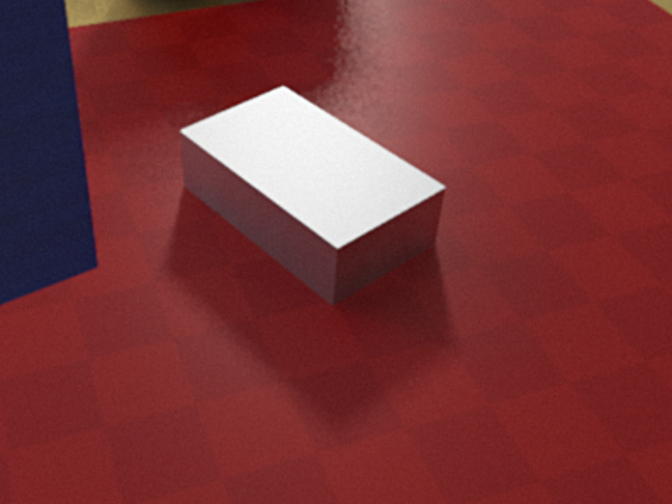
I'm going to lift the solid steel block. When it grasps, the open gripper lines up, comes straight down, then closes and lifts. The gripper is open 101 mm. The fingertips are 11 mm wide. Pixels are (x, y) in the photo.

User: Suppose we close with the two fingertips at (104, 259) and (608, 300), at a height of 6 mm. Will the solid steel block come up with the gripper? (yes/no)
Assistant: no
